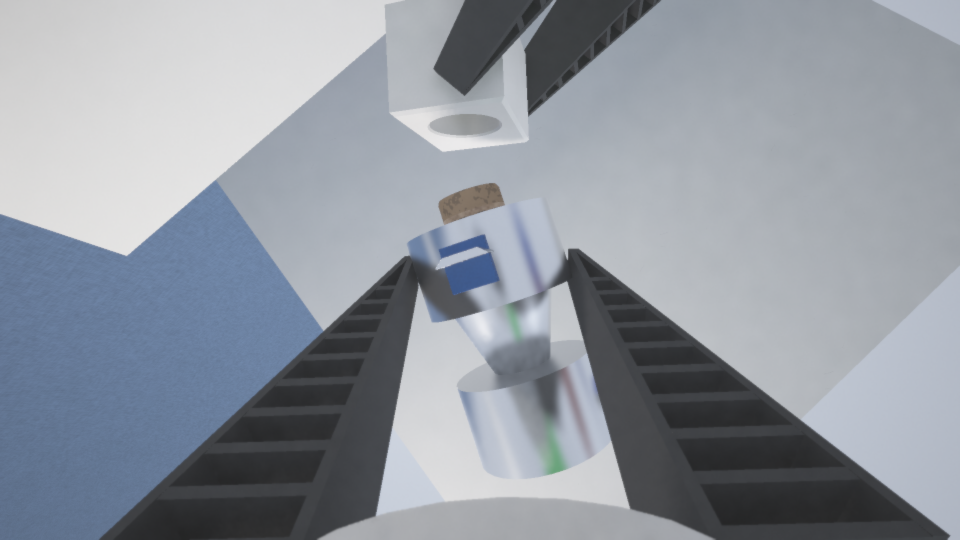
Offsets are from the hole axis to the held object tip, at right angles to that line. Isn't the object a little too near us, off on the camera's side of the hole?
Yes

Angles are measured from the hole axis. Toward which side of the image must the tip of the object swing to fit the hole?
Right
